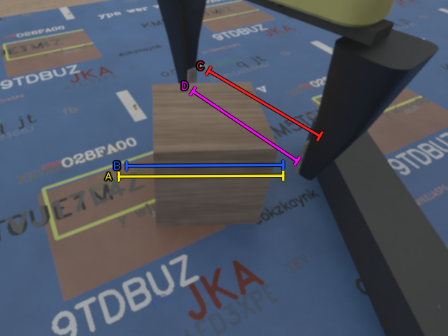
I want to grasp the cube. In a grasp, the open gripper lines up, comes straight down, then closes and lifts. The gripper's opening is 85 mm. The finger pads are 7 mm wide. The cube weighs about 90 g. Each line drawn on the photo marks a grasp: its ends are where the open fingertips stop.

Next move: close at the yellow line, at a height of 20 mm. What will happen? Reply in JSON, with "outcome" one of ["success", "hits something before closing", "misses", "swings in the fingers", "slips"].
{"outcome": "success"}
